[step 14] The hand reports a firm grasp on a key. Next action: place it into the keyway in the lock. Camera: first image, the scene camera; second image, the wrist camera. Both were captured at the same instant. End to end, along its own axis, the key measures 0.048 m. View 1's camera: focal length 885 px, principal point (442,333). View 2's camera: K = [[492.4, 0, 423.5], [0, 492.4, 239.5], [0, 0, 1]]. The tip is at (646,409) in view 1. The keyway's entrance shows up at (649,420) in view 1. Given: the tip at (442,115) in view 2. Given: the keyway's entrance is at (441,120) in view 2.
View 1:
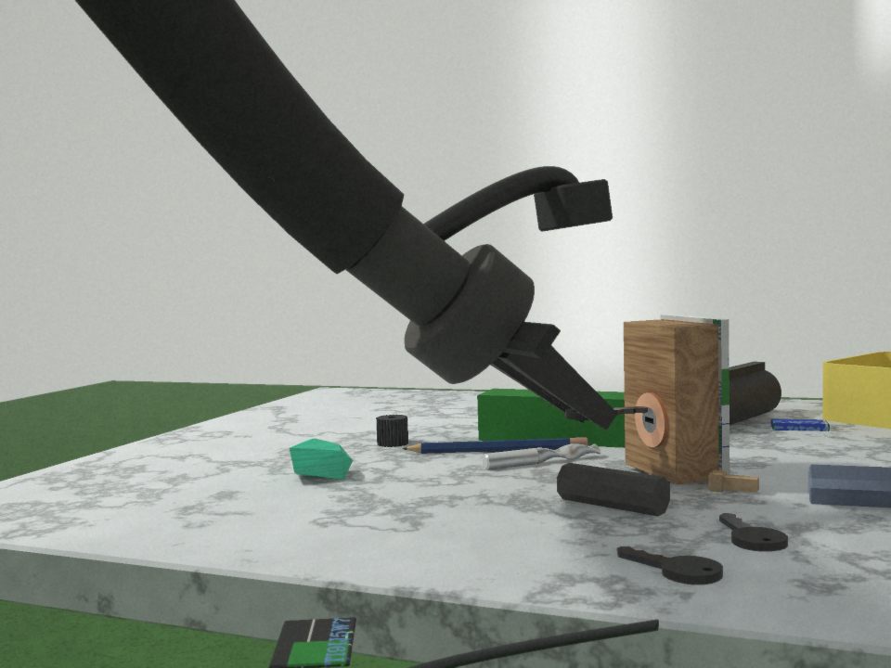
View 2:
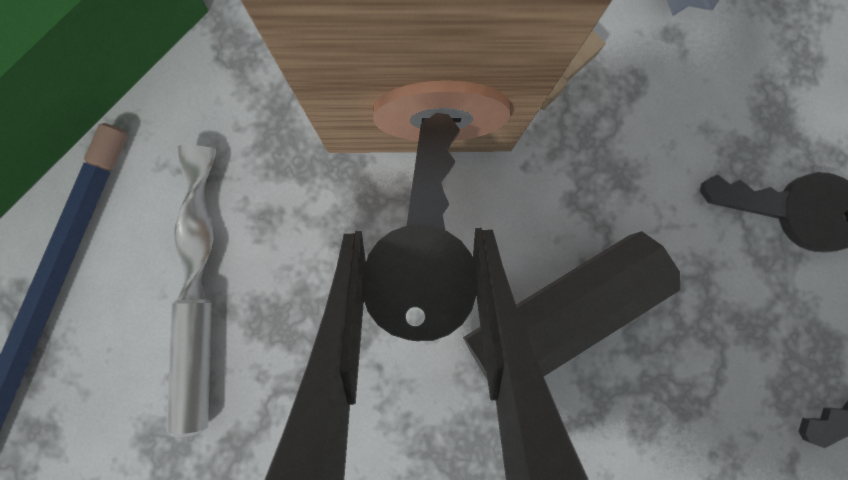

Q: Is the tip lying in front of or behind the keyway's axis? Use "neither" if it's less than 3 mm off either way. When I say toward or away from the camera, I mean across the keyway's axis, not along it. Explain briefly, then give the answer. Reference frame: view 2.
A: View 2: tip at (442,115), keyway at (441,120)
View 1: tip at (646,409), keyway at (649,420)
Let g be the gap along the axis, d the offset away from view 2's camera, and s the offset to the right in view 2
s ≈ 0.2 mm
In view 2 it looks -0.9 mm out along the axis: 0.94 g + 0.35 d = -0.9
In view 1 it looks -6.3 mm across the axis (down is positive): 0.99 d + 0.15 s = -6.3
Solving: g = 1.4 mm, d = -6.4 mm
=> In front
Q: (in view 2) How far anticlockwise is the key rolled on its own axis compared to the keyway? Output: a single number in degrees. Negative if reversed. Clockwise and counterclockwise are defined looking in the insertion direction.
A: 1
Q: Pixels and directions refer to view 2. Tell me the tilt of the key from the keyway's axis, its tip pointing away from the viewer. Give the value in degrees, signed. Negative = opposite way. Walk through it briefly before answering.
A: If it were straight, the key would be seen about 69° from end-on
It's seen about 69° from end-on
Its tail end leans 69 - 69 = 0°
=> 0
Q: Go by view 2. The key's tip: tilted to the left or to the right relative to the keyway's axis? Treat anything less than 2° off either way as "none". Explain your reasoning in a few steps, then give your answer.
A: Tip at (442,115)
30 mm back along its center line: (424,251)
If it were straight, that would be at (445,252)
The difference has a component of 21.1 px to the left
At about 4.74 px/mm, that's 21.1 / 4.74 = 4.5 mm
Its tail end leans asin(4.5 / 30) = 9° that way, so its tip points to the right
=> Right
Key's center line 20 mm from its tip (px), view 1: (614,411)
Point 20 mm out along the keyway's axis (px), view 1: (618,423)
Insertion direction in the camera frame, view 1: [0.94, -0.06, 0.32]
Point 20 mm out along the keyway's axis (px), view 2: (443,205)
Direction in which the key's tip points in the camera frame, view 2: [0.13, -0.98, 0.12]
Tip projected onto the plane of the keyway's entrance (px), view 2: (442,109)
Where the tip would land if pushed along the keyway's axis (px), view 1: (649,409)
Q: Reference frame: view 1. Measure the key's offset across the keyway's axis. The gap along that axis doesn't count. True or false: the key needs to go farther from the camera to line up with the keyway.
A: True
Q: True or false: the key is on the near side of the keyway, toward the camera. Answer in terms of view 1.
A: True
